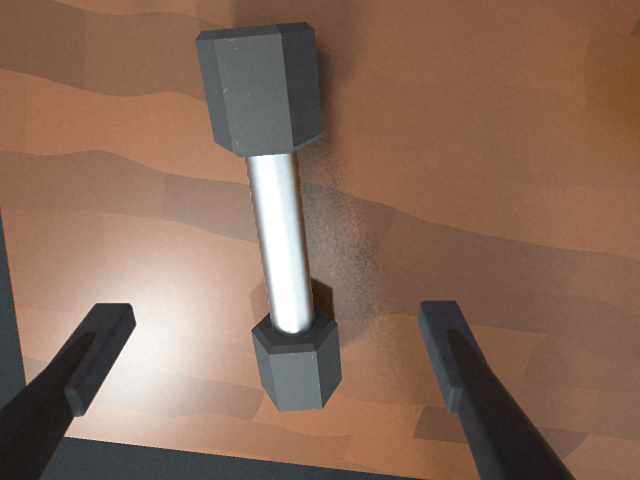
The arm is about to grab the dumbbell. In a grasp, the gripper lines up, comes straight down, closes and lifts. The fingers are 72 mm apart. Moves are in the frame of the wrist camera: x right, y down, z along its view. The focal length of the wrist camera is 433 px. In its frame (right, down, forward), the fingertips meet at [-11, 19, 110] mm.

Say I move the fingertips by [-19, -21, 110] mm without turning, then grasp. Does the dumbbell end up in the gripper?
Yes.
